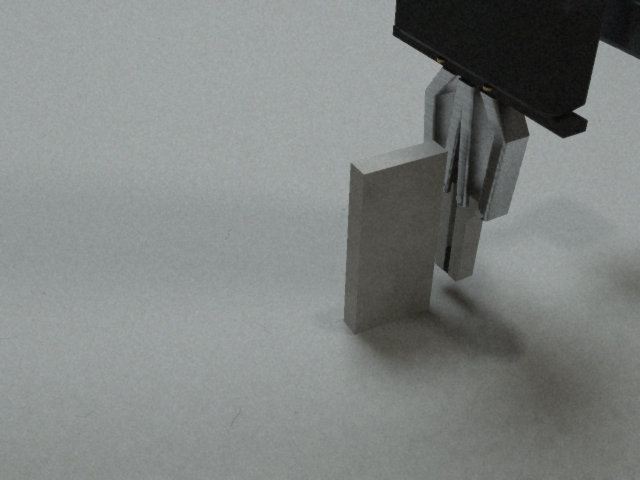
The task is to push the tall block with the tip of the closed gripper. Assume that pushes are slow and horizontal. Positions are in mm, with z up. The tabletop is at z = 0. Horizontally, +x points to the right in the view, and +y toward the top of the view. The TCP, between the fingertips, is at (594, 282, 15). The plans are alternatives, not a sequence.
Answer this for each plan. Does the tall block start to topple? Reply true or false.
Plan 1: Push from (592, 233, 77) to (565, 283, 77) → true
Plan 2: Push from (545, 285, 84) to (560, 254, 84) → true
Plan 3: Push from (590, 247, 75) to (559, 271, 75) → true
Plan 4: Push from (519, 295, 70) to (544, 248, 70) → true
